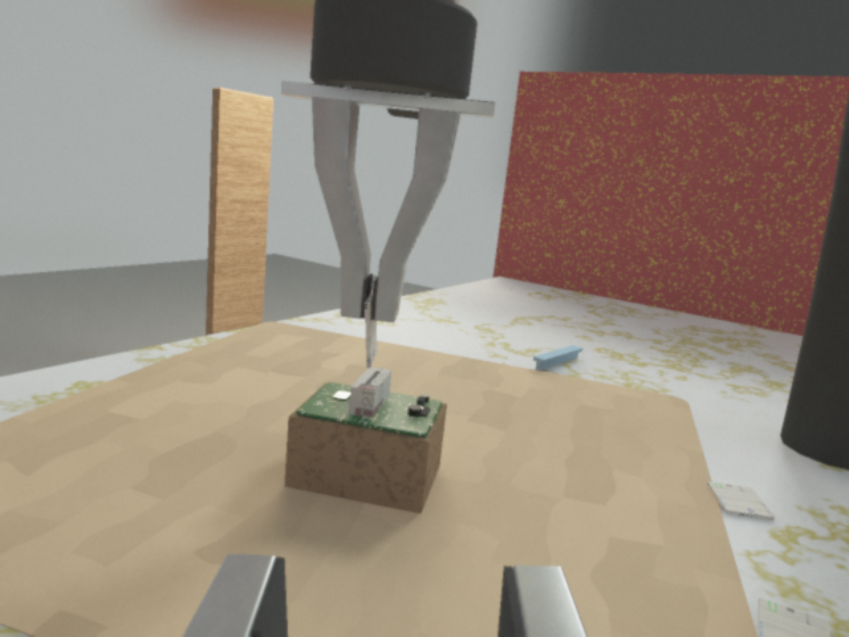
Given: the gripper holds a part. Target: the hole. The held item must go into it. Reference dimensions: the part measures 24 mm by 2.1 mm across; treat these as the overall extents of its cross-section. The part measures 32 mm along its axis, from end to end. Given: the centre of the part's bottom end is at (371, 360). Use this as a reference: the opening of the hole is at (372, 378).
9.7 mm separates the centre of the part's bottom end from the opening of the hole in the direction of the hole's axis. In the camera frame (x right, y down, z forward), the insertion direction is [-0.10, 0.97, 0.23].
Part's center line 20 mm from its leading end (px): (371, 321)
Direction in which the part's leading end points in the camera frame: [0.00, 0.97, 0.26]
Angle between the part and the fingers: 6°
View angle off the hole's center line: 71°
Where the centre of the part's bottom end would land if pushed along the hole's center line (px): (370, 378)
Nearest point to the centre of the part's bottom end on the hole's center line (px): (373, 359)
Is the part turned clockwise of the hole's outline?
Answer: No.
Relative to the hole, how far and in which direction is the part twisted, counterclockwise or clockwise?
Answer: It's twisted 8° counterclockwise.
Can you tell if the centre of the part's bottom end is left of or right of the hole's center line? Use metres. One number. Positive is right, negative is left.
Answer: -0.0009
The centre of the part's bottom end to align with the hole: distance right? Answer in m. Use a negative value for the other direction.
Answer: 0.0009
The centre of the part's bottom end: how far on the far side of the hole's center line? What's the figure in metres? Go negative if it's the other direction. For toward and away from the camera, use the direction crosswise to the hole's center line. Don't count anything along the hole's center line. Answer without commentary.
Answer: -0.0017
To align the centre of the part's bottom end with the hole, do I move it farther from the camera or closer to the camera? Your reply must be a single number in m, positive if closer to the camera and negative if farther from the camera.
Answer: -0.0017
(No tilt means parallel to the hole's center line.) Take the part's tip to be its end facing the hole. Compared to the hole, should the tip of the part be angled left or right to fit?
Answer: Left.
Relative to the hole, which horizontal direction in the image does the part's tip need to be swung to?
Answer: Left
